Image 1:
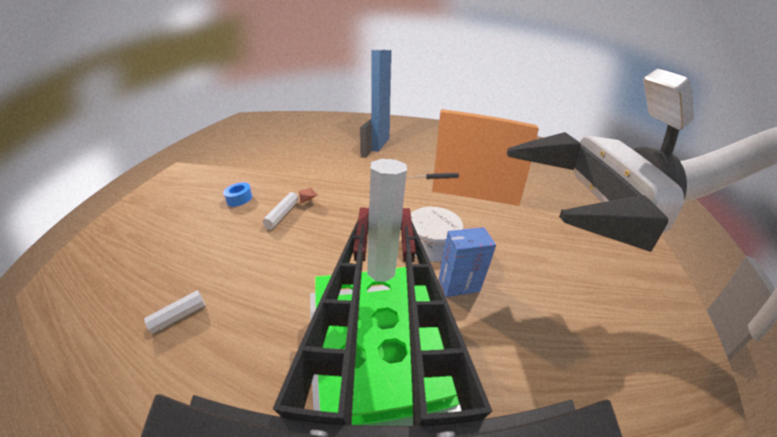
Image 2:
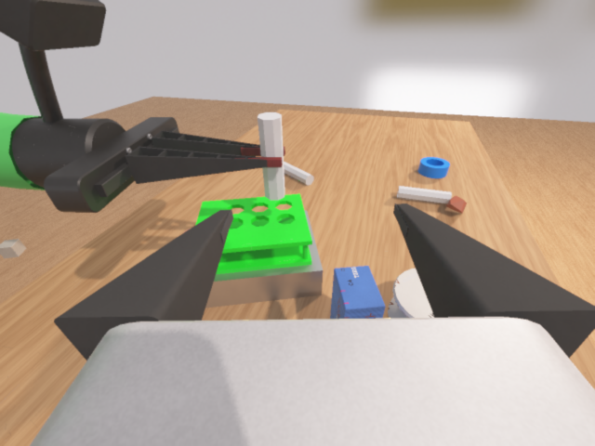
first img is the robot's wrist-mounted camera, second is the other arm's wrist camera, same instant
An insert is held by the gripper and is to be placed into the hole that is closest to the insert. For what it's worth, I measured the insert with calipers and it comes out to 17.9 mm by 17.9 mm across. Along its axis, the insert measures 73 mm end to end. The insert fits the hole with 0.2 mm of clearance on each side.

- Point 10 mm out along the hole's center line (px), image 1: (379, 281)
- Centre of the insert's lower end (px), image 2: (275, 194)
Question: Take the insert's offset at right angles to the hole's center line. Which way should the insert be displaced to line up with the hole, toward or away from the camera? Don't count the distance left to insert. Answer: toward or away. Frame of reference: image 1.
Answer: away
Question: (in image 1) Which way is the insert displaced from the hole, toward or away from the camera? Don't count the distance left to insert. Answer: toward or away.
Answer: toward
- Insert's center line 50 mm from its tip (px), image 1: (385, 205)
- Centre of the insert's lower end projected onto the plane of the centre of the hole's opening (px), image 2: (277, 219)
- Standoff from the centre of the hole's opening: 28.7 mm
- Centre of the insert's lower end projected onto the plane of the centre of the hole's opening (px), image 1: (381, 298)
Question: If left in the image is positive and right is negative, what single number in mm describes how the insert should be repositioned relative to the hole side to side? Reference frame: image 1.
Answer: +1.4 mm
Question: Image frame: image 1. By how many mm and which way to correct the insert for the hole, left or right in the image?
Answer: 1.4 mm left
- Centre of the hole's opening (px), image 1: (379, 290)
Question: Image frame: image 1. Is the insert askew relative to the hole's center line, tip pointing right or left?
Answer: Left
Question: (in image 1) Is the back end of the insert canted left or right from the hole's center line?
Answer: Right
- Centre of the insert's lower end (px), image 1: (381, 271)
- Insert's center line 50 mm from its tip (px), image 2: (271, 144)
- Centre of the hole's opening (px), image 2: (285, 218)
